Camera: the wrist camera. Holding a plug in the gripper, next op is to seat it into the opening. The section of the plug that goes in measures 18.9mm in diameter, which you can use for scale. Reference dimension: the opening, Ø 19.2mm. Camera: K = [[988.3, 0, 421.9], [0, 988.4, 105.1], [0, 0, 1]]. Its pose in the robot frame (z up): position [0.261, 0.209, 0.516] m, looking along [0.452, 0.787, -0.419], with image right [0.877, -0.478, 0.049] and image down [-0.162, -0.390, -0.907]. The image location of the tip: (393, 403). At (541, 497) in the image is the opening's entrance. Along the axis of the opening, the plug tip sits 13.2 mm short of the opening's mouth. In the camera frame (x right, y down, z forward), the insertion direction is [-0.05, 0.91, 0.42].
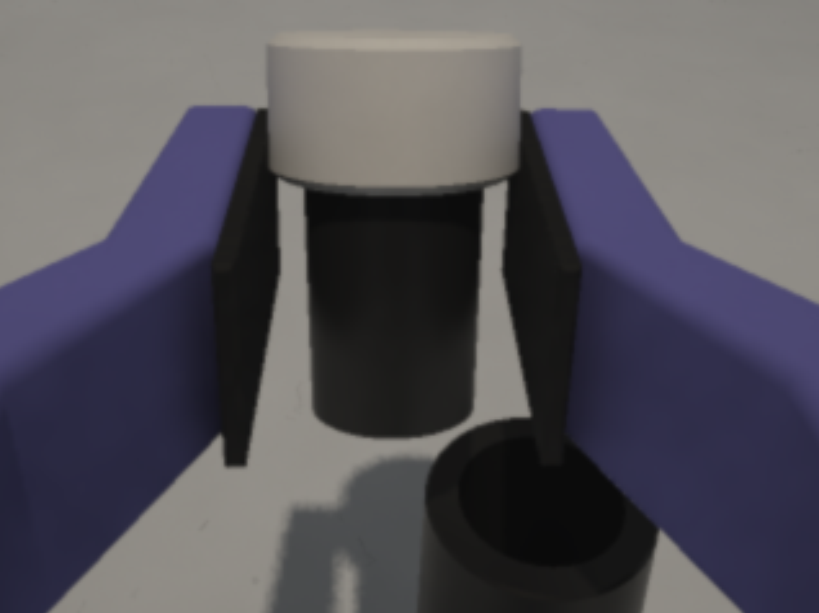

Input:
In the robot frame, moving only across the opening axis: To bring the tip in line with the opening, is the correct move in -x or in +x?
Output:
+x
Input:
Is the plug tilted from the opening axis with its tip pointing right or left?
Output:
Right
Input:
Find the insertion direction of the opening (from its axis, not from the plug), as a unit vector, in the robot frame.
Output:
[0.00, 0.00, -1.00]
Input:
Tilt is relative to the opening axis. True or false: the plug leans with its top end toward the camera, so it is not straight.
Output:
False
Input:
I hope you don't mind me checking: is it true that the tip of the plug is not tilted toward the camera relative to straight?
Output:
No
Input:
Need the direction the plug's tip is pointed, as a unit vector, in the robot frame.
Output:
[-0.12, -0.30, -0.95]
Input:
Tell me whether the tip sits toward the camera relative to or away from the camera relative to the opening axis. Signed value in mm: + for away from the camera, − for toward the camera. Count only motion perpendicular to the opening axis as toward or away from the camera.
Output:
-2
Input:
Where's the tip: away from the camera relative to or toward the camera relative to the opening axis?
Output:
Toward
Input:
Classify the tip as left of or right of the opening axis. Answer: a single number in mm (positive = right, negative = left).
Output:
-17
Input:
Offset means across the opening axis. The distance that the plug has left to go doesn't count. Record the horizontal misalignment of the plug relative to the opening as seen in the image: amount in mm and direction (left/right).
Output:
17 mm left
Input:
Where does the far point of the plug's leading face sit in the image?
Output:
(403, 373)
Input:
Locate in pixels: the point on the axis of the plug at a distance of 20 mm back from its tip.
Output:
(394, 223)
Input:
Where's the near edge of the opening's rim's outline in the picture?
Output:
(541, 566)
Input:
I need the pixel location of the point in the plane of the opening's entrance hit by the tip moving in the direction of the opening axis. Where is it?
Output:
(389, 493)
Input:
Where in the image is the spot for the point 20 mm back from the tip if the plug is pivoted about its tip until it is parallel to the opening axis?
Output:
(400, 248)
